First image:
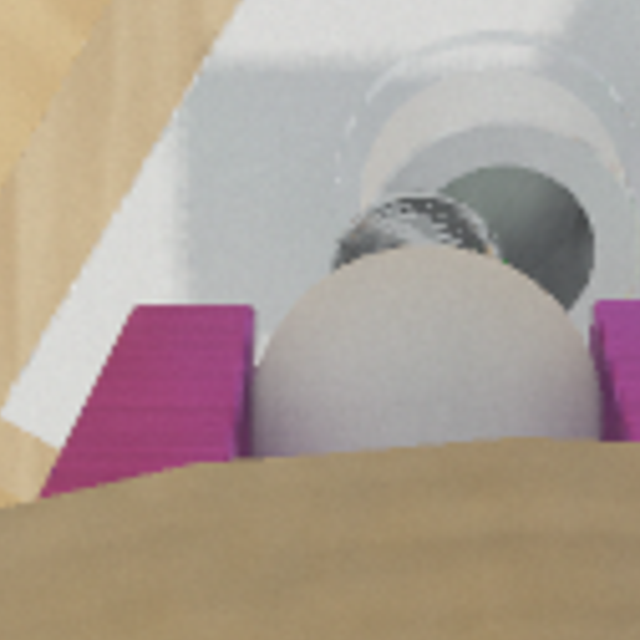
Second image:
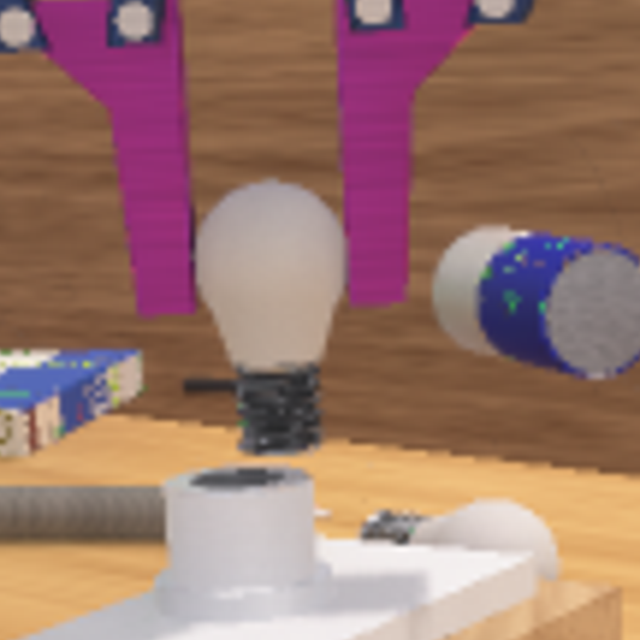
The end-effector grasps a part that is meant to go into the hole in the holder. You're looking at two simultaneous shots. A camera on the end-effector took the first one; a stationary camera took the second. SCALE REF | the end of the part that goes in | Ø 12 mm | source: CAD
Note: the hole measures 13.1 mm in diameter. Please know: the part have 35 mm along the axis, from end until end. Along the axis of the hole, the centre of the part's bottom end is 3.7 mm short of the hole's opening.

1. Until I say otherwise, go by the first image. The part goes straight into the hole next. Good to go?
No. Move the part 6.0 mm to the right and 0.9 mm further from the camera. Then slide it straight in.
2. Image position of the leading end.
(417, 269)
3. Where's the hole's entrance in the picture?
(502, 253)
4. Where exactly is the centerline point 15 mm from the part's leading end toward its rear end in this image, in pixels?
(422, 354)
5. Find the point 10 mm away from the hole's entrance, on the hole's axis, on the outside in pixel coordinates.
(511, 305)
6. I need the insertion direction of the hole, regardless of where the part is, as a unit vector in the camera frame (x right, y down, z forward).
[0.02, -0.18, 0.98]
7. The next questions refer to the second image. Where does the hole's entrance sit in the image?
(238, 478)
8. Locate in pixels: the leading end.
(281, 449)
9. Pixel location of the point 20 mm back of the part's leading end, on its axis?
(273, 298)
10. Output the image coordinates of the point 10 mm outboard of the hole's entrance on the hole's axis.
(233, 404)
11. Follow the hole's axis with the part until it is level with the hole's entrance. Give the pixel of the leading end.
(283, 476)
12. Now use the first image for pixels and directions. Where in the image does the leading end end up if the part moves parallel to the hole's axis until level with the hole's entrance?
(416, 250)
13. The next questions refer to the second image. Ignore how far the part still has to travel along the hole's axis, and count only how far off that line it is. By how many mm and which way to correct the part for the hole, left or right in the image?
6.0 mm left
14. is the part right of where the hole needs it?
yes
